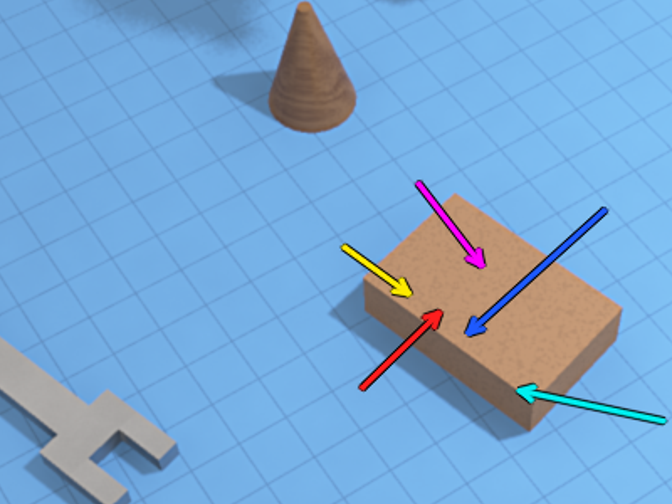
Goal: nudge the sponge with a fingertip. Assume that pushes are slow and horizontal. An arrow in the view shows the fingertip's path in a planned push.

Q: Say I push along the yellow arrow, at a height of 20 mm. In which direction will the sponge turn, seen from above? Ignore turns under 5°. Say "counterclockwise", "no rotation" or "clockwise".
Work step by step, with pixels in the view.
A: The push goes from [344, 247] to [408, 293].
In the view, it goes mostly right.
The center of mass is at [491, 309]. Projected to the push's height, it's at [491, 300].
The push's line passes below the center of mass.
Pushing right, below the center of mass, turns it counterclockwise.
Answer: counterclockwise
